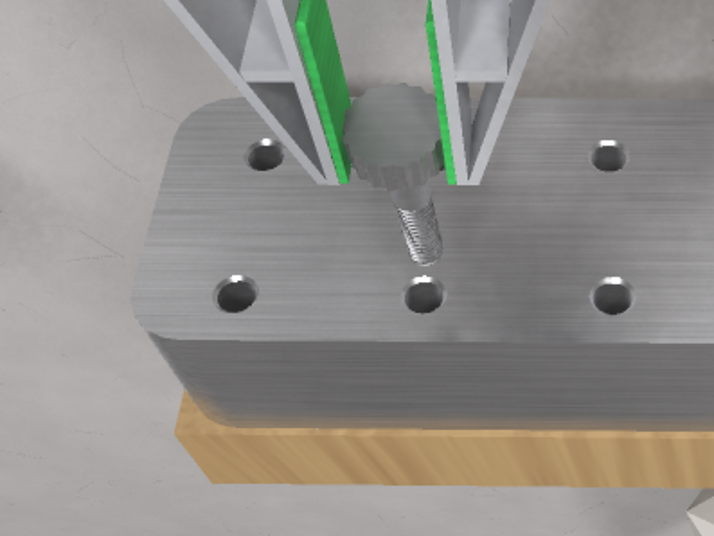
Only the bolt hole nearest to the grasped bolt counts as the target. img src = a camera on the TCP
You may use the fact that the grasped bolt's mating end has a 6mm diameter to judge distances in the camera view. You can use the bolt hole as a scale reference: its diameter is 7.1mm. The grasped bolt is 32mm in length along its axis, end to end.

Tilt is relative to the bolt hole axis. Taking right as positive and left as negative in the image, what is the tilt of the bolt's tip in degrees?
2.3°
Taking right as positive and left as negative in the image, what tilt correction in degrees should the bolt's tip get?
-2.3°
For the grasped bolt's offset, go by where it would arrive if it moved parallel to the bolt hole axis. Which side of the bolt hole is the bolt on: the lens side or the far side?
the lens side
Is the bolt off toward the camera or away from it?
toward
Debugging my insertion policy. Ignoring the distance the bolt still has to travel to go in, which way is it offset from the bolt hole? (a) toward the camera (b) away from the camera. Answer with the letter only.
a
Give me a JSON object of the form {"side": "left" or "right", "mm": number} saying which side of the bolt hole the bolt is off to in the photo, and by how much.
{"side": "right", "mm": 1.9}
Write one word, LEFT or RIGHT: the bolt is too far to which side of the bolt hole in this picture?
RIGHT
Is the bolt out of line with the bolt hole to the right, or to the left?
right
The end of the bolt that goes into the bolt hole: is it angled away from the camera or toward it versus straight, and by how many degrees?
Away from the camera, 6.0°
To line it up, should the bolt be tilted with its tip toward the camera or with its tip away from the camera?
Tilt it 6.0° with its tip toward the camera.
